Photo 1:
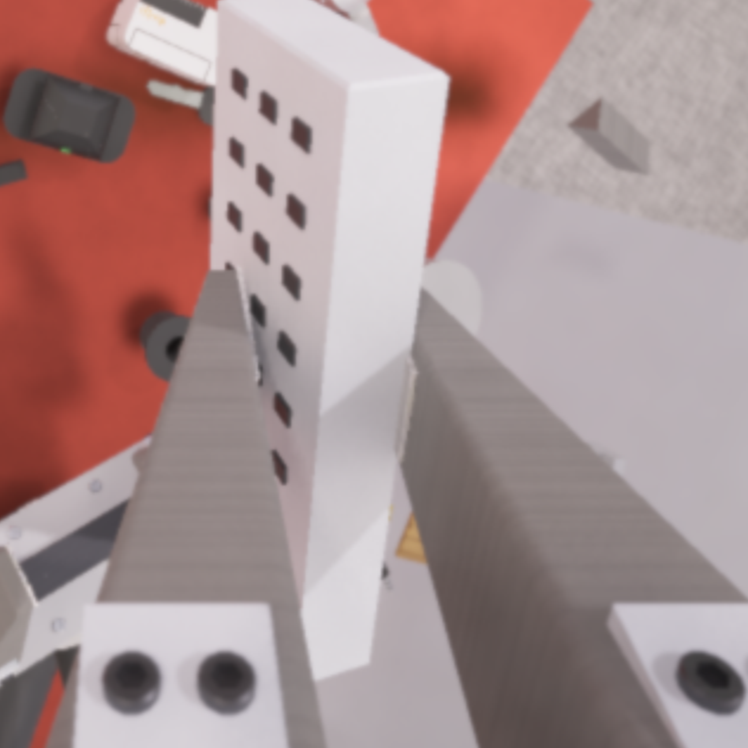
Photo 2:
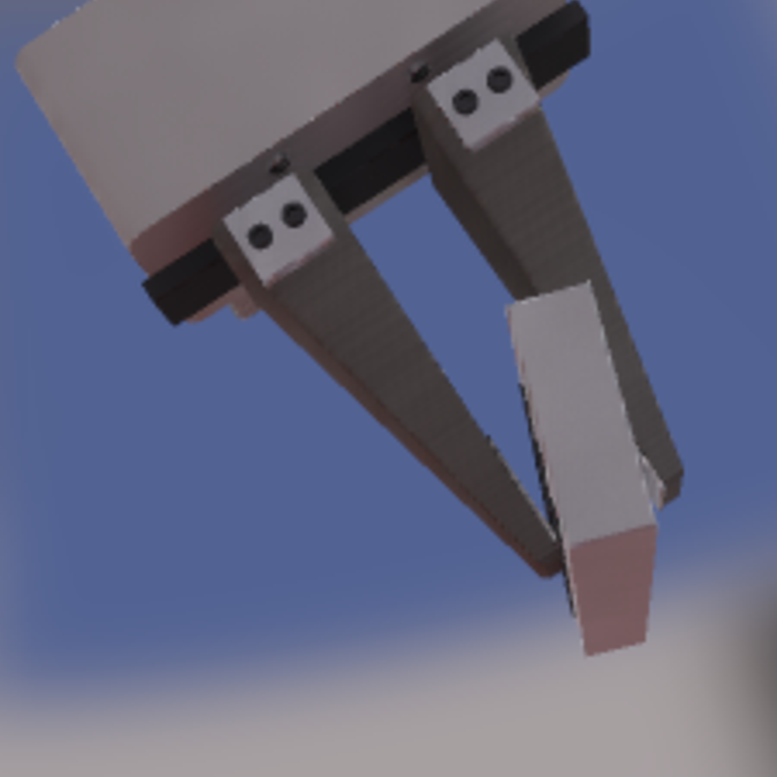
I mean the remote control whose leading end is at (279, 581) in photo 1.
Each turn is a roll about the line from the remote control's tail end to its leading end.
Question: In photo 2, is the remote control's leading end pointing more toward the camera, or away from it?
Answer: toward
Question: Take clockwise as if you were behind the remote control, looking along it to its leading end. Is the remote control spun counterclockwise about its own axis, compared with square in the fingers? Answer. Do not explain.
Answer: yes
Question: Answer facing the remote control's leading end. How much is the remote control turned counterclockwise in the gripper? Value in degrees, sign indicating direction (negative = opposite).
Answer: -18
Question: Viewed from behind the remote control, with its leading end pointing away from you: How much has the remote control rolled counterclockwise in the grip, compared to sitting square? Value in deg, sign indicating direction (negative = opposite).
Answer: 18
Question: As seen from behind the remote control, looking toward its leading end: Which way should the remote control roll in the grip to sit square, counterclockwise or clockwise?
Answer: clockwise
